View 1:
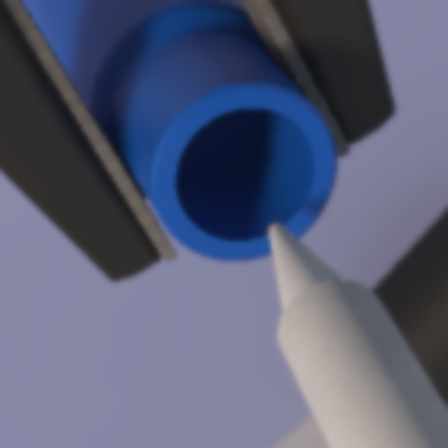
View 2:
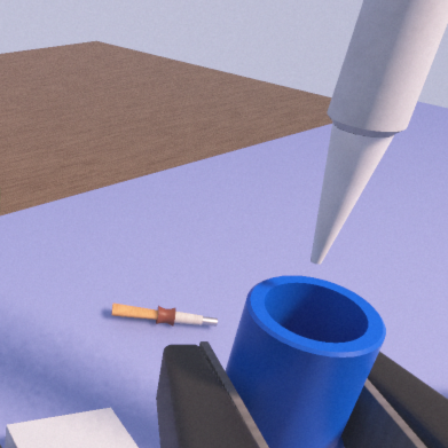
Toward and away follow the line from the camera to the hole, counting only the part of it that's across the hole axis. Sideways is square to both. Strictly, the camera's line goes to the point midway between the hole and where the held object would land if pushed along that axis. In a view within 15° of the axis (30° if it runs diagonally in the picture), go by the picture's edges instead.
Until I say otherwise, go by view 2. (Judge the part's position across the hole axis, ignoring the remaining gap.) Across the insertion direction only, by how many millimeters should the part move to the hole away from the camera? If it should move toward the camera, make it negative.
-3.4 mm
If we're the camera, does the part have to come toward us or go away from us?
toward us
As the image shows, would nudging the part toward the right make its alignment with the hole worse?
No
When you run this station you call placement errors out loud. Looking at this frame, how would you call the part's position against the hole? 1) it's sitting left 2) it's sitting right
1
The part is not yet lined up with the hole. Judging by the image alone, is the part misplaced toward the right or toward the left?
Toward the left
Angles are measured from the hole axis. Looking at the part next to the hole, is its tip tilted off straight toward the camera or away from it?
Its tip is tilted off toward the camera.
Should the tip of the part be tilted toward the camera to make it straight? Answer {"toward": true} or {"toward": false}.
{"toward": false}
